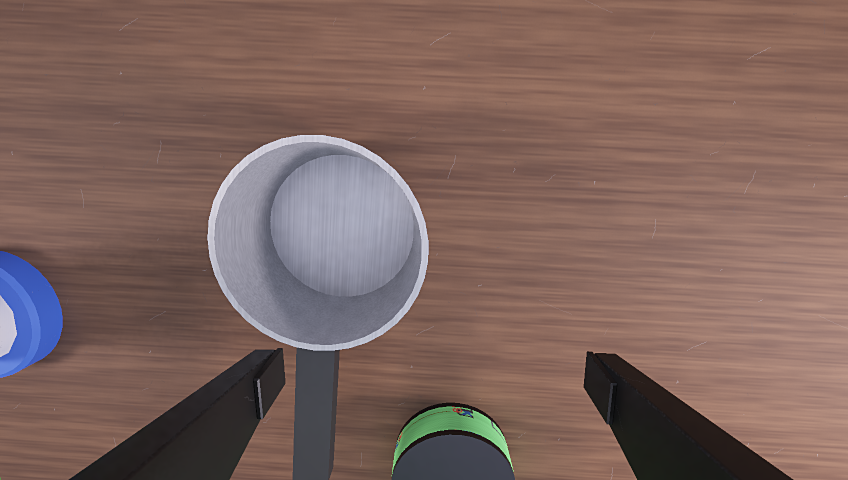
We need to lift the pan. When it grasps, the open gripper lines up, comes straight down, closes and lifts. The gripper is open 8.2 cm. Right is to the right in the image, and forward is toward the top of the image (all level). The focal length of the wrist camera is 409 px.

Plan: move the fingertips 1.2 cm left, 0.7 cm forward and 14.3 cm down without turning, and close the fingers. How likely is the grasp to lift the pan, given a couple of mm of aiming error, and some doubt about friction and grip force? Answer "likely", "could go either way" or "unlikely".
likely

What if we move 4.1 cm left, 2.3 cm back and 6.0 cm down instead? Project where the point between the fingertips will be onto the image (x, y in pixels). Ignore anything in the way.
(337, 342)

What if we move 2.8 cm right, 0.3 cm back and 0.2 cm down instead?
(532, 373)
